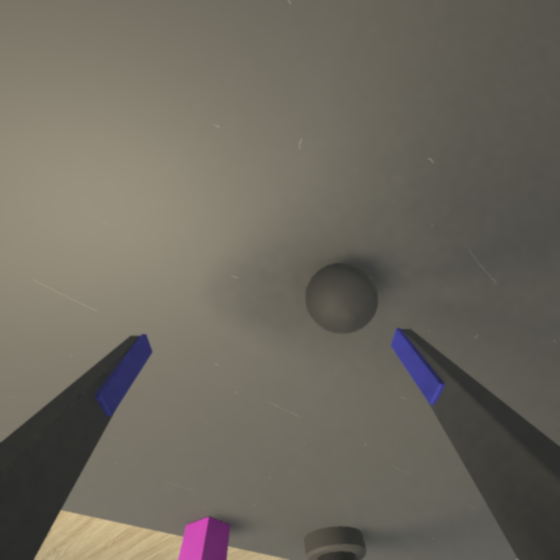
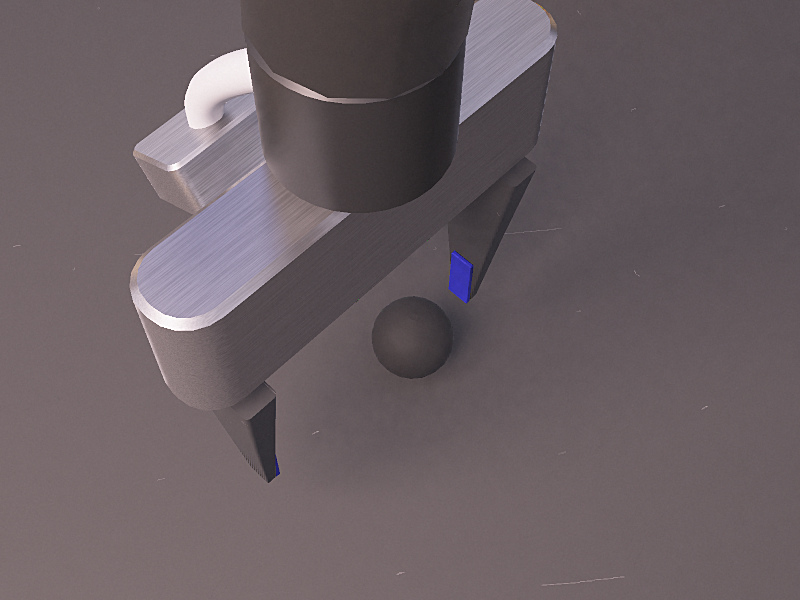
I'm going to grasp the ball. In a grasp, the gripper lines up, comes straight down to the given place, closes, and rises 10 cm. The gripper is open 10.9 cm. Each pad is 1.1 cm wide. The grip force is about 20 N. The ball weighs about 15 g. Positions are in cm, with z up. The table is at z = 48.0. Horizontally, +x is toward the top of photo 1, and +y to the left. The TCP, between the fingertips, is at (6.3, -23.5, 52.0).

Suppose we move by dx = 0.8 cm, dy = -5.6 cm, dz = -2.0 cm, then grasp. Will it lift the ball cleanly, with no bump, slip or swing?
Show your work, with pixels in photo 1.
Open fingertips: (275, 300) and (481, 296)
Their height above the table: 1.9 cm
Way in: clear.
The fingers overlap it by 1.7 cm from their tips.
Width at the pads: 3.6 cm
Once gripped, the pads press on it about 10° from head-on.
Weight: about 15 g
Center of mass: (340, 297), 0.1 cm horizontally from the middle of where it's gripped
The pads can hold that.
Answer: Yes.

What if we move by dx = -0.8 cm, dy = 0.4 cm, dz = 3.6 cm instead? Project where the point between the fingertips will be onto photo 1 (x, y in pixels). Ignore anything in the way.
(261, 438)
